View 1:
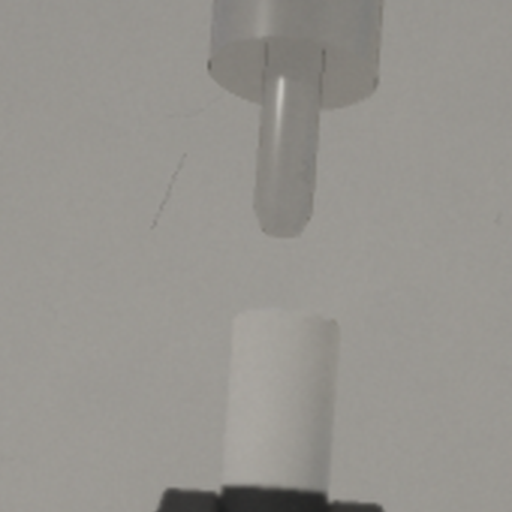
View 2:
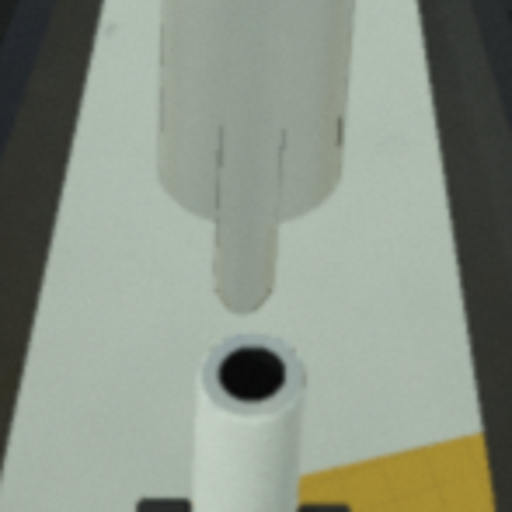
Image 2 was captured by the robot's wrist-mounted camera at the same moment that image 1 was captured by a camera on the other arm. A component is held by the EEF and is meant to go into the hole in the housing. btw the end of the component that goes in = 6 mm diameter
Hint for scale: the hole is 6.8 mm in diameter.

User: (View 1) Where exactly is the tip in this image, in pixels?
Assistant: x=281, y=232

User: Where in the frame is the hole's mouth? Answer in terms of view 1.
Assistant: x=287, y=320

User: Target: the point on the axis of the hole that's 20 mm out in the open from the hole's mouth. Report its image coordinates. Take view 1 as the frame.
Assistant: x=302, y=126

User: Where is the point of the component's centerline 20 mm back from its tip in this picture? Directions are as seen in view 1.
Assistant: x=295, y=39

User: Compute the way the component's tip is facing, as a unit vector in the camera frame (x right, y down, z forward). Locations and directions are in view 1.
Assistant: [-0.07, 1.00, -0.04]

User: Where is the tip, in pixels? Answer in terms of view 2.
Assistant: x=242, y=299

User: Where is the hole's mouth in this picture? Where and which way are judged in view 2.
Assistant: x=252, y=373

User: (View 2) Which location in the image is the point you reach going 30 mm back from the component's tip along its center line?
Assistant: x=256, y=33

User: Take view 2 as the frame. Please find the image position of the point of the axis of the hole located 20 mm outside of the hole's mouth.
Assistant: x=261, y=207

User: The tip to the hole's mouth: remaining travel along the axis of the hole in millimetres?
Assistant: 8.9 mm

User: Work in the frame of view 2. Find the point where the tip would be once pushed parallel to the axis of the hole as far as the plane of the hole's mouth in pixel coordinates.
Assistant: x=239, y=371

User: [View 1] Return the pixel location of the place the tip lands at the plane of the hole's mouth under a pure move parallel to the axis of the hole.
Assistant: x=274, y=319

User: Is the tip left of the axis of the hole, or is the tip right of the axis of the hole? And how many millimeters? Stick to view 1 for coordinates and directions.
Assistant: Left, 1.3 mm

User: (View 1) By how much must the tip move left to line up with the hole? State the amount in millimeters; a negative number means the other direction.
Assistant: -1.3

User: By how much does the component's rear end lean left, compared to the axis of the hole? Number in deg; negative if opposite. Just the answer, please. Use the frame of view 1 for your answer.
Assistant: 0

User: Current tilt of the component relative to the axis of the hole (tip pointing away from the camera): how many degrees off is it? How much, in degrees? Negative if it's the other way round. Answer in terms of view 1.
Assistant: 0

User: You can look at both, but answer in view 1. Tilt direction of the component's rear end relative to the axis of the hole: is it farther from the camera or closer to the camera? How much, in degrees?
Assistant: 0°
